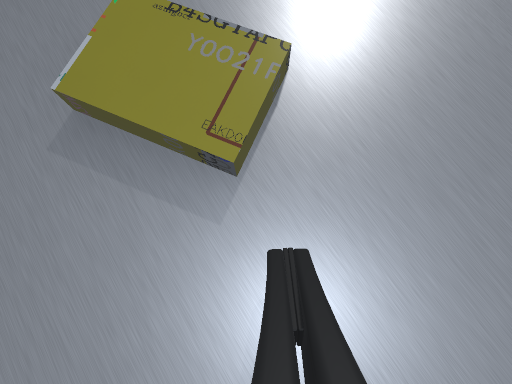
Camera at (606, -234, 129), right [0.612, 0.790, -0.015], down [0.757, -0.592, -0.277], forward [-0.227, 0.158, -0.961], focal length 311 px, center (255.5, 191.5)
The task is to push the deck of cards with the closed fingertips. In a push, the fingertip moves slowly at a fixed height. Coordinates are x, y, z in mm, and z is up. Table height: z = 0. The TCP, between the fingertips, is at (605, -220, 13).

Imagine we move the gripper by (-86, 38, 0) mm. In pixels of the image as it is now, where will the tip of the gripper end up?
(232, 48)

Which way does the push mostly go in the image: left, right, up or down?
up

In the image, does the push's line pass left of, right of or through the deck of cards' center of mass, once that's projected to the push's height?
Right of it

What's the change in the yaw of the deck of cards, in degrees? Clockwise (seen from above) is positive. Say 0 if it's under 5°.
-21

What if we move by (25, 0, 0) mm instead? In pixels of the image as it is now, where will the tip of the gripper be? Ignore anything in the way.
(333, 314)
